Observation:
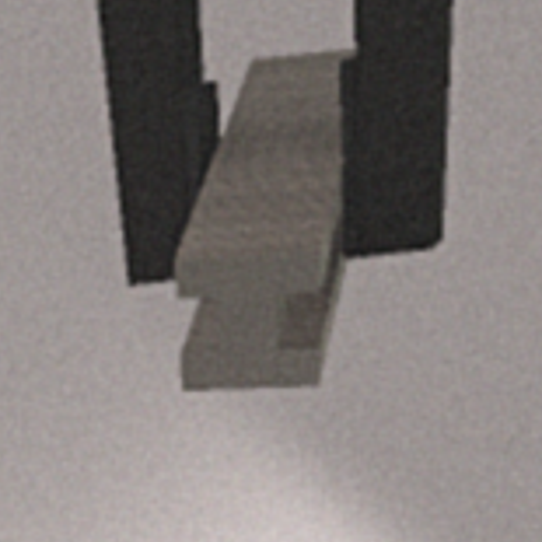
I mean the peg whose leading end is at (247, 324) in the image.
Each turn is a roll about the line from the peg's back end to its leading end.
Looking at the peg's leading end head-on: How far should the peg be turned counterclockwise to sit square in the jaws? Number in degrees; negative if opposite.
5
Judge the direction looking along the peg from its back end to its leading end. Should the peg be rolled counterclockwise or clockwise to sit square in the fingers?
clockwise
